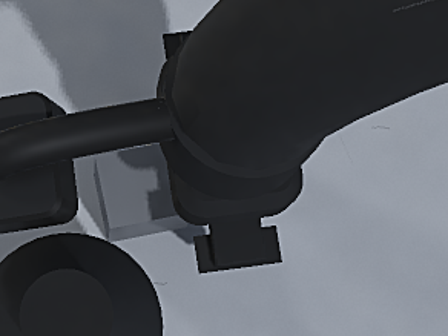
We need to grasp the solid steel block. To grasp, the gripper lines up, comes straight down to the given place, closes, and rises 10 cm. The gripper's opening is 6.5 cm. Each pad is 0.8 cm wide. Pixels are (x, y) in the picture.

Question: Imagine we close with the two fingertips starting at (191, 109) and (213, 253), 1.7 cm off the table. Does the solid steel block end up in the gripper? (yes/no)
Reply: no
